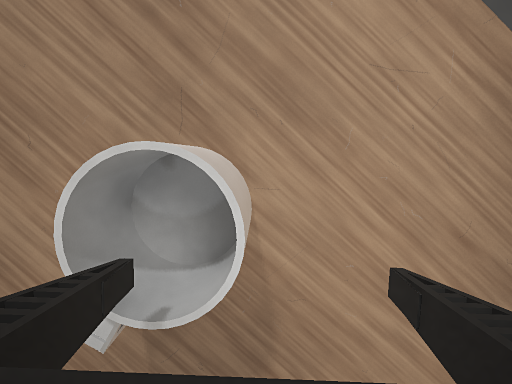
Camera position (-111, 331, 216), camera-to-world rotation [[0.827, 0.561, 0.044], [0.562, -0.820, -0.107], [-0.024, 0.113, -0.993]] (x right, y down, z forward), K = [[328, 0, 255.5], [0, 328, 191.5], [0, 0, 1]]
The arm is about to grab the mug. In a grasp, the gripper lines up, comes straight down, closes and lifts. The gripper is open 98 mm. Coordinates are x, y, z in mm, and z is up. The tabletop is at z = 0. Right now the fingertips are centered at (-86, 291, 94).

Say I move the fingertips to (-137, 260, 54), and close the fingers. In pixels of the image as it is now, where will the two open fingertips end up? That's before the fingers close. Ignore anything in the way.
(49, 238) and (240, 244)

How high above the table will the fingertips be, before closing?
54 mm

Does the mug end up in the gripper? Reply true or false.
false
